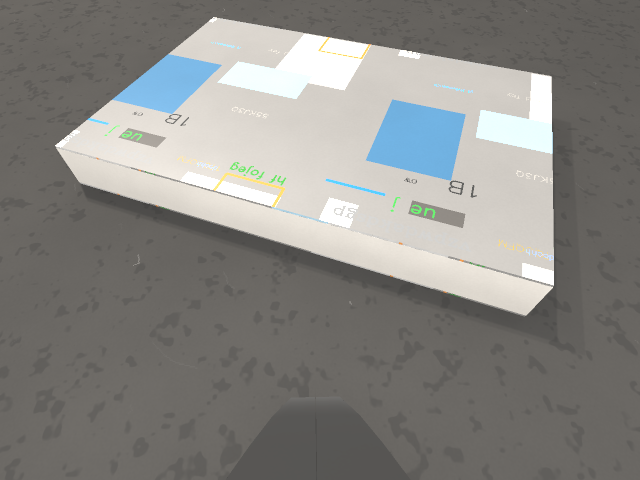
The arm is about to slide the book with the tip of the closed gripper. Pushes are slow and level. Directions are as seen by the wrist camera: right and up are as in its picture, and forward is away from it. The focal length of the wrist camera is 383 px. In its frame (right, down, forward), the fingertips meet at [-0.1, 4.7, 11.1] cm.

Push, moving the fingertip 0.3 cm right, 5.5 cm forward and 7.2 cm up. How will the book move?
It slides along with almost no turn.

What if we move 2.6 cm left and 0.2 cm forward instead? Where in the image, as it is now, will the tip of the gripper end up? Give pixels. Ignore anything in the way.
[227, 400]
